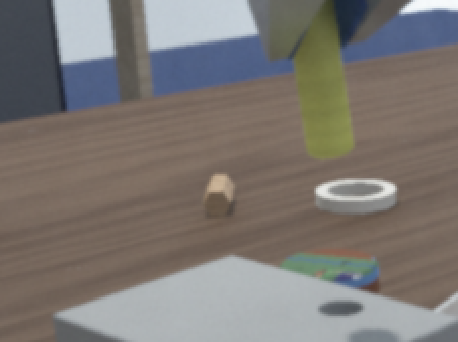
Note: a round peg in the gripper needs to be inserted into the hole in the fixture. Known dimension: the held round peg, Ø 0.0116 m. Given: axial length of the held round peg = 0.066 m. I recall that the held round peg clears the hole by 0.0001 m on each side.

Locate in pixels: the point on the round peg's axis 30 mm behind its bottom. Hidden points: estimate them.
(312, 29)

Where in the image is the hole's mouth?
(340, 308)

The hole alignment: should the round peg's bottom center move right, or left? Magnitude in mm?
Right, 0.7 mm

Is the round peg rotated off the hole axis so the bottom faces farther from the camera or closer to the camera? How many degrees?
Farther, 2°

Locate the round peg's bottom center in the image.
(331, 152)

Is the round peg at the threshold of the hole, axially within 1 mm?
No

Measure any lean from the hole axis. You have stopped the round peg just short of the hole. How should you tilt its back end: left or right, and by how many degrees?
Right, 6°

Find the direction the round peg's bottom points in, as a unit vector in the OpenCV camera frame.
[0.12, 0.89, 0.43]

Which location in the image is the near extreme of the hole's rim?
(341, 315)

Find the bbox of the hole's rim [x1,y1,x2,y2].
[318, 300, 363, 316]

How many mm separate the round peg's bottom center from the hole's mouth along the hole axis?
40.8 mm

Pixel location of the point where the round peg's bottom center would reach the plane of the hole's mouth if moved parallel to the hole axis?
(338, 308)

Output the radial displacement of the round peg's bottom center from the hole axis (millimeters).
0.7 mm
